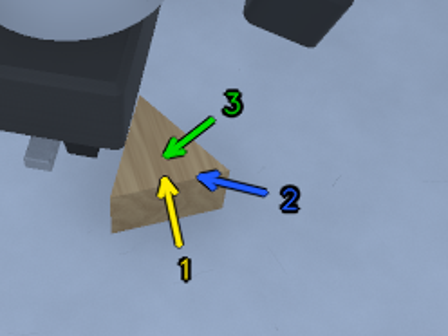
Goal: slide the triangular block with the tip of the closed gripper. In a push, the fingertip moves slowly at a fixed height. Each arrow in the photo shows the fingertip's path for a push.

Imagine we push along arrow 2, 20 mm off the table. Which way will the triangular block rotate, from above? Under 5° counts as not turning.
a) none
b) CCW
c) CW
a
